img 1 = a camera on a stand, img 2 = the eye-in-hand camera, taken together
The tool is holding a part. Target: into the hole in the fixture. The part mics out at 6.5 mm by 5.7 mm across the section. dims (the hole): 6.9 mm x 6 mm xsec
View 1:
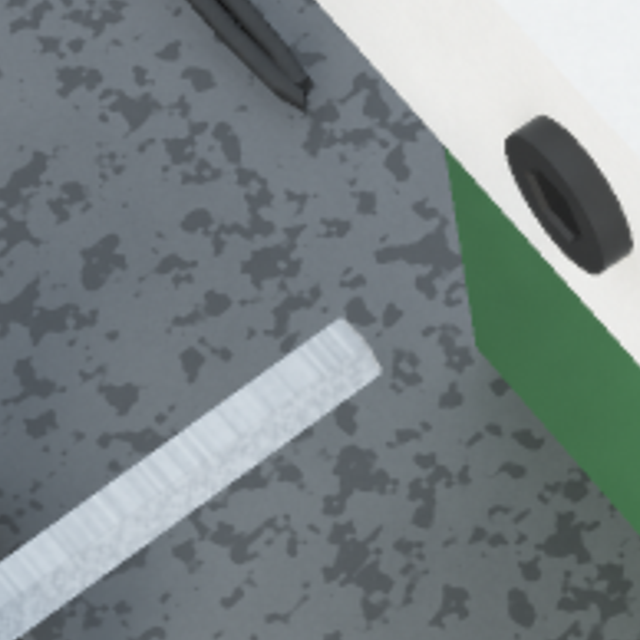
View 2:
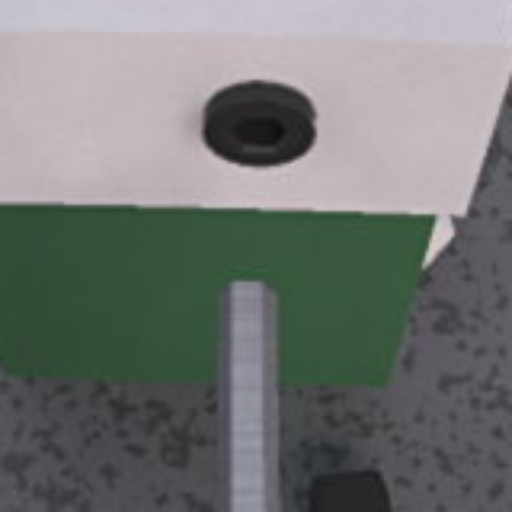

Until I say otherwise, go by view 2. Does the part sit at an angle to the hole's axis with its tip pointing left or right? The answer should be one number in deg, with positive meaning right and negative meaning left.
-1
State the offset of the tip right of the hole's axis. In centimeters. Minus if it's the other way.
-0.08
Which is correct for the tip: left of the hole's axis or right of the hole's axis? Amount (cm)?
0.08 cm left
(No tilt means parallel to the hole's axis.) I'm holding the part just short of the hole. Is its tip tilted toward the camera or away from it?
Toward the camera.
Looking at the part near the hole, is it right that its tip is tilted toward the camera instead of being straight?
Yes
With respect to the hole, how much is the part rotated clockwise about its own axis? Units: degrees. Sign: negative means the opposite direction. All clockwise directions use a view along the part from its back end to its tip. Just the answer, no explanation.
-2
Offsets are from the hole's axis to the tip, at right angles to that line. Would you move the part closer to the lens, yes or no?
Yes
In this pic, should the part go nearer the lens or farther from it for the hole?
Nearer
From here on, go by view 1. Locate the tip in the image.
(360, 345)
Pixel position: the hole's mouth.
(553, 205)
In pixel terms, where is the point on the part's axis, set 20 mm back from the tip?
(165, 486)
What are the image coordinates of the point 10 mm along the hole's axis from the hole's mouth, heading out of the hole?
(457, 270)
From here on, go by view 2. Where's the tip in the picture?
(247, 291)
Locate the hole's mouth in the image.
(259, 135)
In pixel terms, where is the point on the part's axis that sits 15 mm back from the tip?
(247, 414)
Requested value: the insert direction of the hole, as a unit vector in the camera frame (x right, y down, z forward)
[0.00, -0.88, 0.47]
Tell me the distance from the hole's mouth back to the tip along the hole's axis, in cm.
1.96
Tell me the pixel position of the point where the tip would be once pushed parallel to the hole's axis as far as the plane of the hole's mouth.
(251, 150)
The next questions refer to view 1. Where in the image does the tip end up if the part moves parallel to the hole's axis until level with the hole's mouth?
(550, 218)
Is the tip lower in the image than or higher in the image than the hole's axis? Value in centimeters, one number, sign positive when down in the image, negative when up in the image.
0.08
